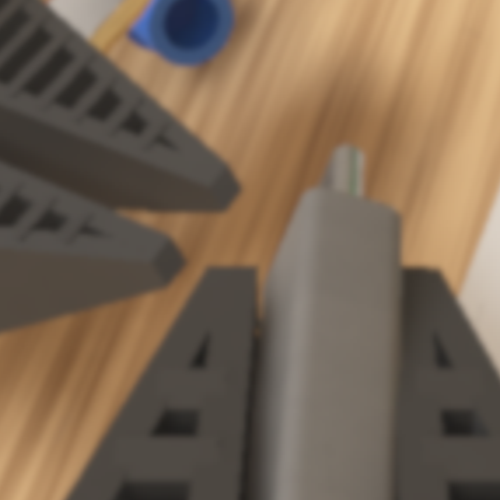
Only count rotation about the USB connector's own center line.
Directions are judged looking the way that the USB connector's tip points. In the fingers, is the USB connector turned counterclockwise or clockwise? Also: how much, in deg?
17.8 deg clockwise
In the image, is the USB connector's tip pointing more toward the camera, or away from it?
away
